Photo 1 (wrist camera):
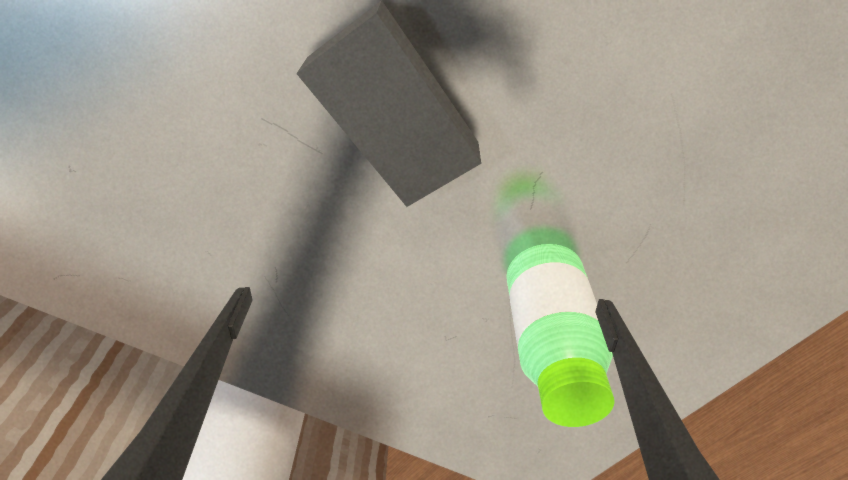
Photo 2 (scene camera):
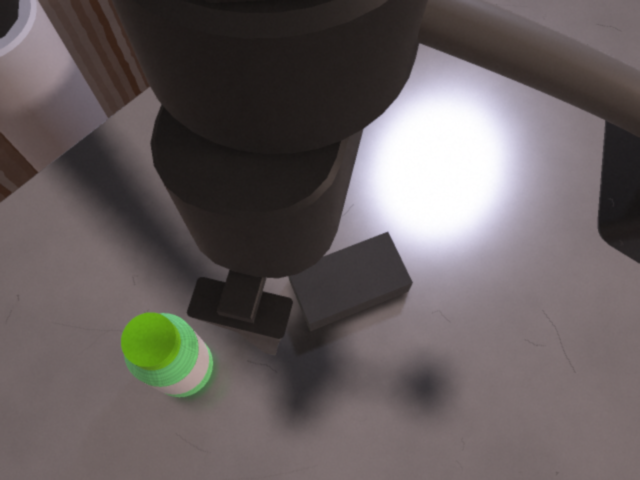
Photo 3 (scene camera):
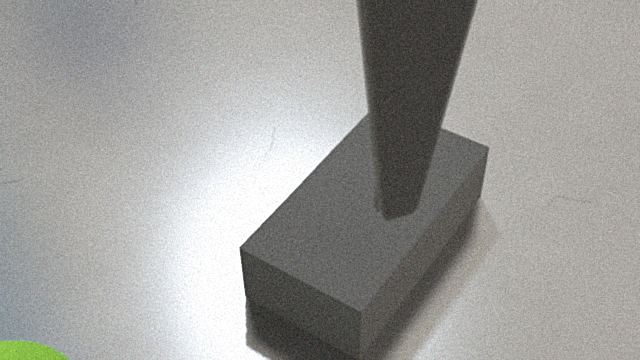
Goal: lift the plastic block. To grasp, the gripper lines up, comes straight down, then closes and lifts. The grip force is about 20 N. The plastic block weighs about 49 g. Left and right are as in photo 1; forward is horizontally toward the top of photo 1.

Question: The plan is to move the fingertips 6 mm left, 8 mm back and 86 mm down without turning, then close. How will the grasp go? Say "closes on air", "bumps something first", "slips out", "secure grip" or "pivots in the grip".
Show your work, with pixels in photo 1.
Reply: Open fingertips: (296, 178) and (533, 185)
Their height above the table: 7 mm
Way in: clear.
The fingers overlap it by 14 mm from their tips.
They meet a corner or a slope.
That's too steep for friction to hold.
Answer: slips out
